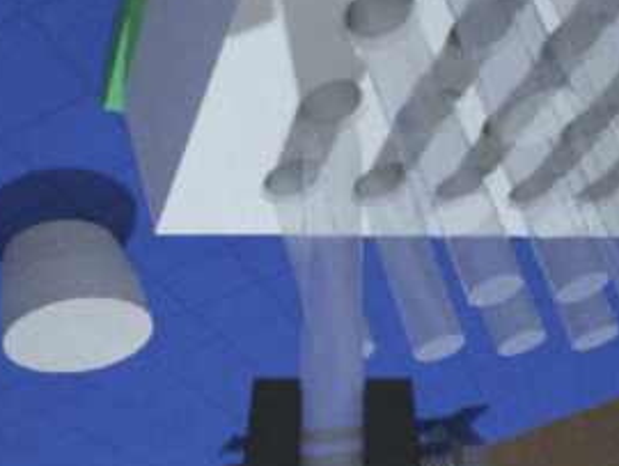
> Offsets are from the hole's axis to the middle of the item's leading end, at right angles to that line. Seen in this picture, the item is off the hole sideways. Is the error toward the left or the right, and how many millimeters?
Toward the left, 1 mm

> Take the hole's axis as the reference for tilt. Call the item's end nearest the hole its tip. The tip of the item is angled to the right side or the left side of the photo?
It is angled to the right side.

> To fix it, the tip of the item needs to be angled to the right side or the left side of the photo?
It needs to be angled to the left side.

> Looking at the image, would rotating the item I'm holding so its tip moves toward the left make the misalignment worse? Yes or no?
No

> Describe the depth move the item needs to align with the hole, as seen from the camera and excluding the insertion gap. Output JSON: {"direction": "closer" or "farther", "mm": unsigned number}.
{"direction": "closer", "mm": 2}

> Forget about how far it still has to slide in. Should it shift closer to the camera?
Yes

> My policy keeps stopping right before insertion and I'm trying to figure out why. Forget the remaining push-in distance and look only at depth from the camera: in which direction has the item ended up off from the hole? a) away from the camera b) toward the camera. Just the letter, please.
a
